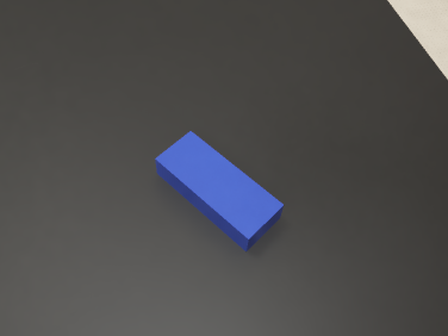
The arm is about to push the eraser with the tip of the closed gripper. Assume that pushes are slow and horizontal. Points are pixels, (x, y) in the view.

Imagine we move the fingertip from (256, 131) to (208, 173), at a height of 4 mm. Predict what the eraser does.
It slides, and turns counterclockwise by about 25° (seen from above).
